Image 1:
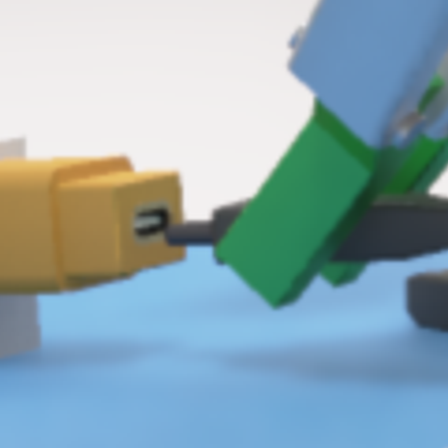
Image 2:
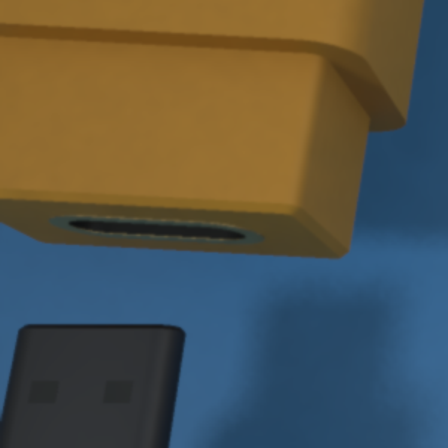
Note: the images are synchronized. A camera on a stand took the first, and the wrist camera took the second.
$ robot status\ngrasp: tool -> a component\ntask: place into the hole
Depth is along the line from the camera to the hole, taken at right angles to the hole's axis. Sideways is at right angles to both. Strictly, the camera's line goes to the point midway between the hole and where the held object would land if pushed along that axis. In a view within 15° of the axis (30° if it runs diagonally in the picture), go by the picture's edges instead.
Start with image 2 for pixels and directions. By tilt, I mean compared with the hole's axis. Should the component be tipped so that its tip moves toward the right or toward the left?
Its tip should move toward the right.

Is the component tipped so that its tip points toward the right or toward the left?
Its tip points toward the left.

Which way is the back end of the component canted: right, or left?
It's canted right.

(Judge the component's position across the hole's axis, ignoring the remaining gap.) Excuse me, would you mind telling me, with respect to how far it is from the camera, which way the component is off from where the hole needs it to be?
Too far from the camera

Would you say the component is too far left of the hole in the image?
Yes

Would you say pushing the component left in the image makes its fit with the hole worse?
Yes
